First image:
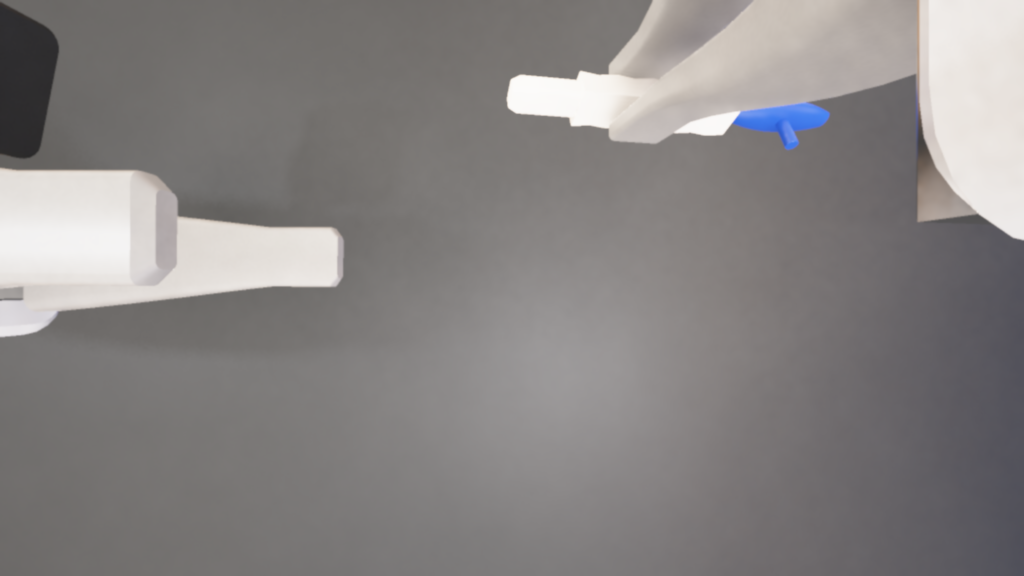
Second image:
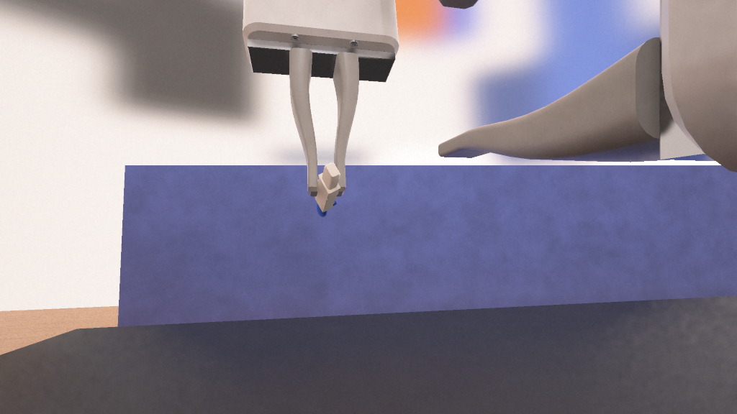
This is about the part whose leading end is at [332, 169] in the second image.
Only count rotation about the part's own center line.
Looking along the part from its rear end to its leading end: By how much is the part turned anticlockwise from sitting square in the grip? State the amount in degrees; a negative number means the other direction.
-27

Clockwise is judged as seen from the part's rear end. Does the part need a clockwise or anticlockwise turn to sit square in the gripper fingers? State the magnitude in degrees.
27 degrees anticlockwise
